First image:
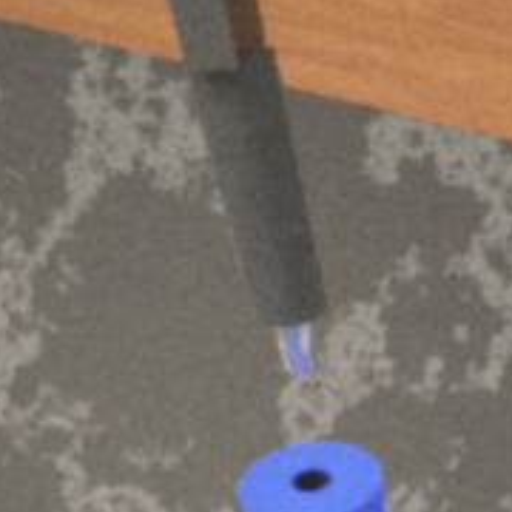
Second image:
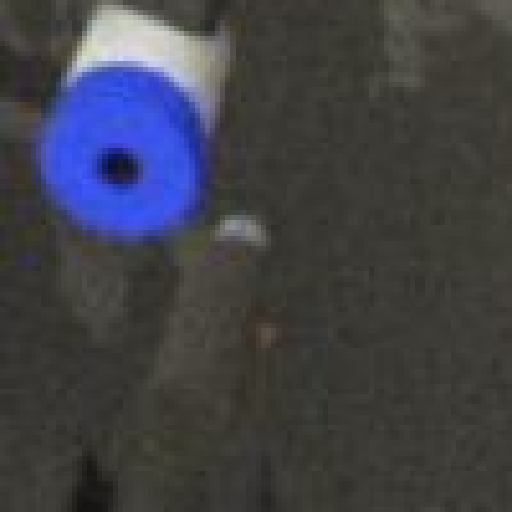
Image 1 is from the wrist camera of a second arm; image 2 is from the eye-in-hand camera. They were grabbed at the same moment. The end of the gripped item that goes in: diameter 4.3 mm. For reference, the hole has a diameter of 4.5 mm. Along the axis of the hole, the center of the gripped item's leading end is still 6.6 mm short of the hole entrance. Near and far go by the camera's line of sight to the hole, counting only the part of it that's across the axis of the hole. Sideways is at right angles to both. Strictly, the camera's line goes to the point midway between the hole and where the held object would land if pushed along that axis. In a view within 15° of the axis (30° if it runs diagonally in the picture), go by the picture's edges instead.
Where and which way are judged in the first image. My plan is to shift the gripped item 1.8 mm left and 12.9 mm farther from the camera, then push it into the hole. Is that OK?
No. That move goes the wrong way. Swing the gripped item's tail end 2° right, pivoting on its leading end. Move the gripped item 1.8 mm left and 12.9 mm closer to the camera. Then push it straight in.
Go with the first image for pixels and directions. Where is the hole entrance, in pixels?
(311, 480)
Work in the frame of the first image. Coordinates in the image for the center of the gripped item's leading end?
(304, 366)
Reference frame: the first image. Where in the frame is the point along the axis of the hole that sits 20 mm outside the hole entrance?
(272, 298)
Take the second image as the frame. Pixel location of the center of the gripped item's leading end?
(241, 236)
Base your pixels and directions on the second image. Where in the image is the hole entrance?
(117, 168)
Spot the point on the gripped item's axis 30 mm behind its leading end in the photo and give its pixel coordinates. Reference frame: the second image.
(193, 421)
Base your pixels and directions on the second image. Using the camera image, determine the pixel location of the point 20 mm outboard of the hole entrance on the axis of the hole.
(77, 282)
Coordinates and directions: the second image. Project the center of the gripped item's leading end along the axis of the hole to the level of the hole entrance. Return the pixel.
(249, 200)
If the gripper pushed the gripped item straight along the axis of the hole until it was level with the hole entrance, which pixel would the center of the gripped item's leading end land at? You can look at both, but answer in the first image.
(314, 418)
